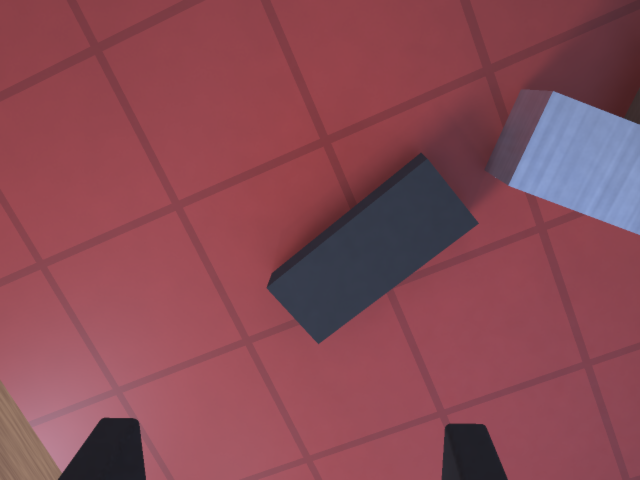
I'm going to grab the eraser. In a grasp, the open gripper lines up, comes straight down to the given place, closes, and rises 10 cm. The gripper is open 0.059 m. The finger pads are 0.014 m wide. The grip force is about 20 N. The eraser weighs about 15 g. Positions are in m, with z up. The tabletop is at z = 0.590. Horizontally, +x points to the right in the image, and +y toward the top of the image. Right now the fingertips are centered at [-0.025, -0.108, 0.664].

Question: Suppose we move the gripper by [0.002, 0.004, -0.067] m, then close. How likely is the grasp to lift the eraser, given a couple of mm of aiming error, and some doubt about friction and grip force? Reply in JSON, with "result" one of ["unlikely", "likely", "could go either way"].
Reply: {"result": "could go either way"}
